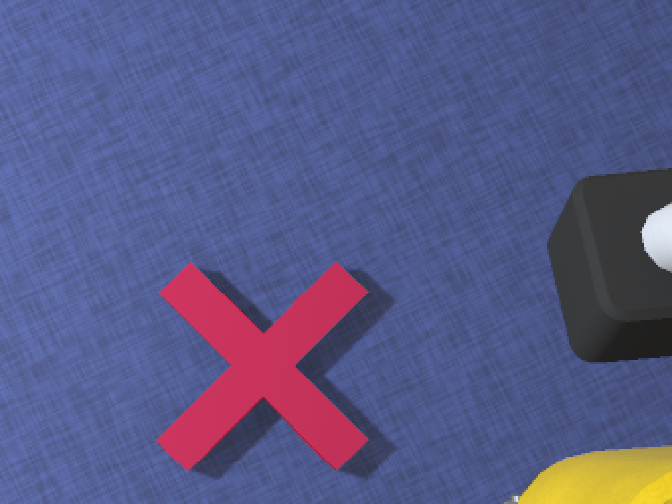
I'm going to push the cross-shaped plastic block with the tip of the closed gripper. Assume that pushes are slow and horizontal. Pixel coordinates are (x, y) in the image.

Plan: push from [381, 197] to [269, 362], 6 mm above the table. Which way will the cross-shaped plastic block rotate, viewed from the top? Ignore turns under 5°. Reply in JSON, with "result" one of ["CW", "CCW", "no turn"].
{"result": "no turn"}
